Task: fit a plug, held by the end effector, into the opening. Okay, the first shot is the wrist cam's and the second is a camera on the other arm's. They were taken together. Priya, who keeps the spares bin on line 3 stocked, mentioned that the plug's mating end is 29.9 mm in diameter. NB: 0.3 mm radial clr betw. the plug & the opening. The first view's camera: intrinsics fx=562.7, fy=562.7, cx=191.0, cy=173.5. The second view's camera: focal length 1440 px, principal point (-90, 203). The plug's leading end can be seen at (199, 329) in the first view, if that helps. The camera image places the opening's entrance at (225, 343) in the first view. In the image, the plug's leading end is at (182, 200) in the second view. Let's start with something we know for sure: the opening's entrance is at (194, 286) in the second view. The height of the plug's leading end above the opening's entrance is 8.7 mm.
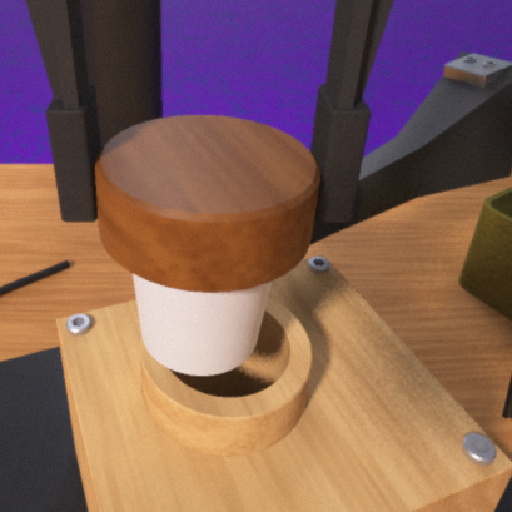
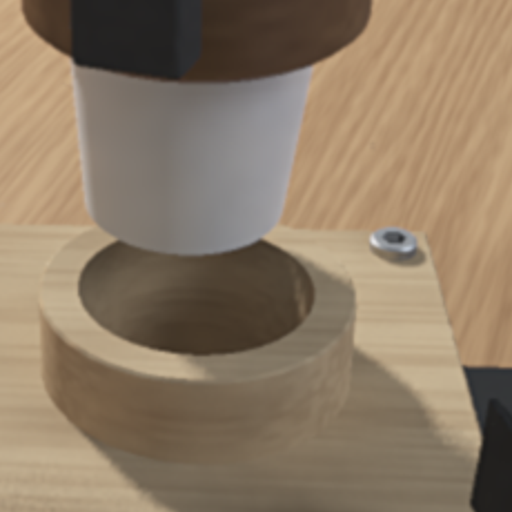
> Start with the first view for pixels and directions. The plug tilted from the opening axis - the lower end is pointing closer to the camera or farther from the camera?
closer
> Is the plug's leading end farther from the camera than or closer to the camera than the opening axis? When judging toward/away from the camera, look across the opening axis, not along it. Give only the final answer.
closer
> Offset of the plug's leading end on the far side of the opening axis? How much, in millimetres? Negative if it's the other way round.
-5
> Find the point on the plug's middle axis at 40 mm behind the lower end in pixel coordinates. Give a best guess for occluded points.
(207, 173)
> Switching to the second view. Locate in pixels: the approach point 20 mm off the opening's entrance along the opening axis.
(198, 152)
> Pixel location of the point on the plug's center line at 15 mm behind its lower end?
(187, 100)
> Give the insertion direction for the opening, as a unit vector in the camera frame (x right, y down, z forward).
[0.08, 0.86, 0.50]
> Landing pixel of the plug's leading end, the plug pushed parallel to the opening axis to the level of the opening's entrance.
(181, 255)
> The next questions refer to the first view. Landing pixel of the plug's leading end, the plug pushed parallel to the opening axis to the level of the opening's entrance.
(198, 356)
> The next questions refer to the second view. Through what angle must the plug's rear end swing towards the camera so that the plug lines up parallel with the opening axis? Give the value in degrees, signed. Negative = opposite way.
-2
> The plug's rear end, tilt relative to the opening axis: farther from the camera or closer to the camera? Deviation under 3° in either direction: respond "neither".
neither
